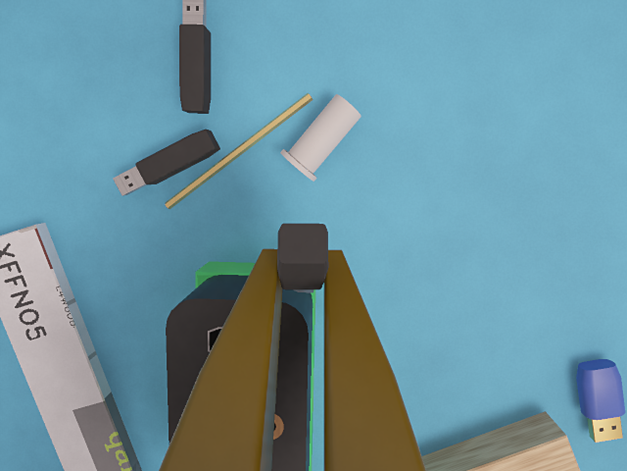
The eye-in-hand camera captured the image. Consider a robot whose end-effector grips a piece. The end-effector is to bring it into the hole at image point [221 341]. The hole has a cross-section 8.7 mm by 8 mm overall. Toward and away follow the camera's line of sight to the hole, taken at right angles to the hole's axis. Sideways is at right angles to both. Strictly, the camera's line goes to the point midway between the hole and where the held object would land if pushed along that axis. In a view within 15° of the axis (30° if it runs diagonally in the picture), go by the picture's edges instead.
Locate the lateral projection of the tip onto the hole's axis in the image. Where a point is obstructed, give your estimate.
(218, 346)

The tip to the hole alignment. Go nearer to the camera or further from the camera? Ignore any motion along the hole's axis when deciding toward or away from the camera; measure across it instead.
Further

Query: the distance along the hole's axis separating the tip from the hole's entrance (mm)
4

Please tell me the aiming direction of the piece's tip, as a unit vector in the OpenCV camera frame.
[-0.03, 0.27, 0.96]

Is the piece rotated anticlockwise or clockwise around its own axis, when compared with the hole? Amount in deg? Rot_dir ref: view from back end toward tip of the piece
1 degree anticlockwise

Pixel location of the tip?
(301, 279)

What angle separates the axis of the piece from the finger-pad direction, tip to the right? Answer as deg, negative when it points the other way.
-2

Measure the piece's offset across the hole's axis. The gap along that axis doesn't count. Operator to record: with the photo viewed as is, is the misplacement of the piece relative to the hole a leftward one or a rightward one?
Rightward

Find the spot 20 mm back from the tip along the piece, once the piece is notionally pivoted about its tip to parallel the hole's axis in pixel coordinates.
(296, 298)

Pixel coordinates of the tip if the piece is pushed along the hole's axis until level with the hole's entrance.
(302, 276)

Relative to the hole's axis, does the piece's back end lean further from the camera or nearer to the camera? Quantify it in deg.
23 degrees nearer

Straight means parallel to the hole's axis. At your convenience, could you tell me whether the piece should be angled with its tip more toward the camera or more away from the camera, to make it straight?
Toward
